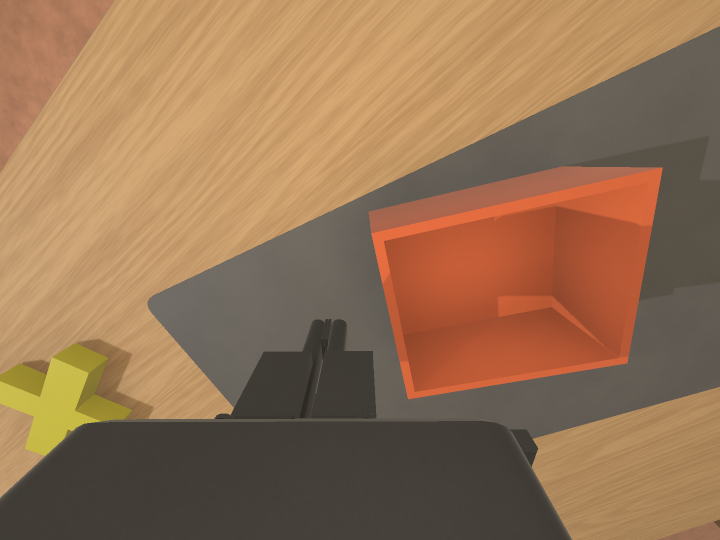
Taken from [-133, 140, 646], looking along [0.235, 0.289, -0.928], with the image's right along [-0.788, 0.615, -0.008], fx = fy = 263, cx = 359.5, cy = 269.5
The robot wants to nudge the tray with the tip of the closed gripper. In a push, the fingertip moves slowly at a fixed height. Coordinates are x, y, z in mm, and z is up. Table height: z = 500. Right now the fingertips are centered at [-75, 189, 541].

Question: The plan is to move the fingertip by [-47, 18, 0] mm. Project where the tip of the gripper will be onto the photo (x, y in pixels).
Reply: [433, 305]

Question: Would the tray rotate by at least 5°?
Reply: No.

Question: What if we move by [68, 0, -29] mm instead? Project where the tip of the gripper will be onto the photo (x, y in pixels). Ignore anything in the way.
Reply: [253, 359]
